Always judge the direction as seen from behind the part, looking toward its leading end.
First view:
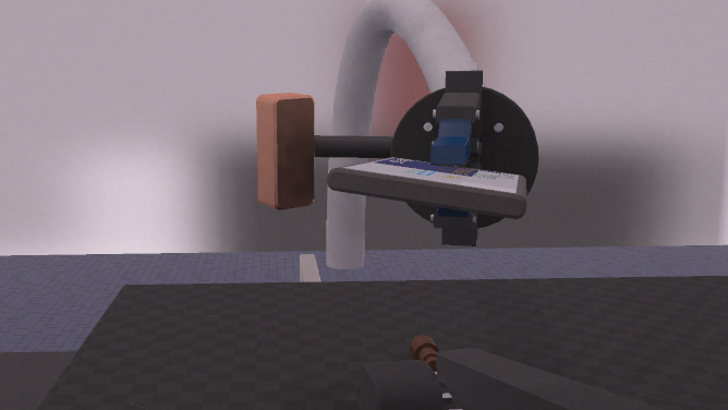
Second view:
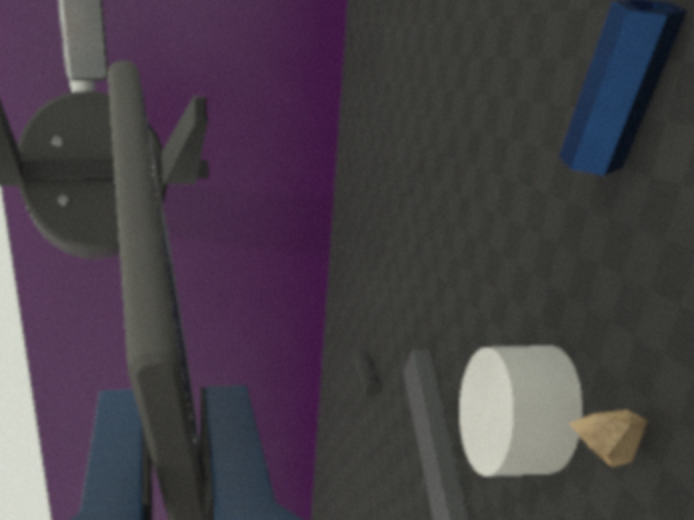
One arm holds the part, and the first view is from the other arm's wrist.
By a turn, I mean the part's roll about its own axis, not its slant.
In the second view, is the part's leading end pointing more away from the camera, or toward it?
Away
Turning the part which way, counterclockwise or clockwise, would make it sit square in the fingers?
Clockwise
